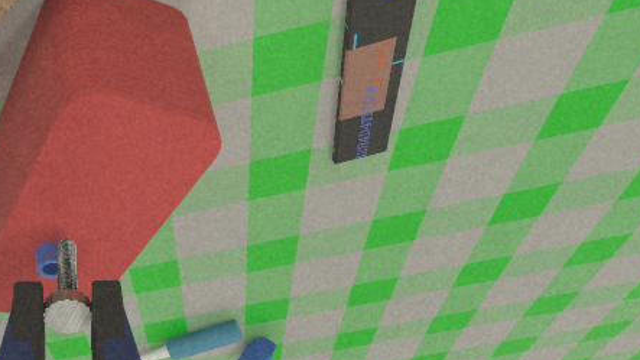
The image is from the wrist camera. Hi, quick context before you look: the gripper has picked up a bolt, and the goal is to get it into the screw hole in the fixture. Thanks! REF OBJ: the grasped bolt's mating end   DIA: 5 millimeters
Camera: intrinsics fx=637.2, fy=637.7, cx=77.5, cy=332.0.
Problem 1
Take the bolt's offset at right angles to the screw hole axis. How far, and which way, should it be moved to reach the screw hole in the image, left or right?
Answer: 5 mm left
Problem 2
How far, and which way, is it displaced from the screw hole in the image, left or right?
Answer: 5 mm right
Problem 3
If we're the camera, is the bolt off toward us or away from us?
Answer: toward us
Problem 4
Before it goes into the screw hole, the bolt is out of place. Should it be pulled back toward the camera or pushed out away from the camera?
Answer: Pushed out
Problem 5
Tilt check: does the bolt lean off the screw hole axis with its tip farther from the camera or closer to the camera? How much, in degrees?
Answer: 13 degrees farther
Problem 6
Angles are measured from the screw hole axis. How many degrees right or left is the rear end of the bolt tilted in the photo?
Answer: 3° left.
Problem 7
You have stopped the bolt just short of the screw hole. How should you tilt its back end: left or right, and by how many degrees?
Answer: Right, 3°
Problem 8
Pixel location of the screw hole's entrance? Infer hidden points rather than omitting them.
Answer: (52, 269)
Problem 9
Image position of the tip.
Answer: (66, 245)
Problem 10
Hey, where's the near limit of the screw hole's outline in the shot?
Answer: (51, 263)
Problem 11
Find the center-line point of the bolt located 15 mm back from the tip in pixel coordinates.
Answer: (67, 283)
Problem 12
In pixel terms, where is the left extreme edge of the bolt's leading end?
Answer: (57, 245)
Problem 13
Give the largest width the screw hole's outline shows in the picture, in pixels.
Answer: 21
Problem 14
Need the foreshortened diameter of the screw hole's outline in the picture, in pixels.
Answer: 12
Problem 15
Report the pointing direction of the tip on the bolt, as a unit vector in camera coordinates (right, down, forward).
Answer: [-0.02, -0.74, 0.68]
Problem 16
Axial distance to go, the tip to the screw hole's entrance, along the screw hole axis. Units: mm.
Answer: 2 mm
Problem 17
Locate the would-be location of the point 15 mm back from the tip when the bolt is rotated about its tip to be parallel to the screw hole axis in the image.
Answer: (71, 291)
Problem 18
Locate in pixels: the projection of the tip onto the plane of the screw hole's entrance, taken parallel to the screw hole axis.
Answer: (66, 240)
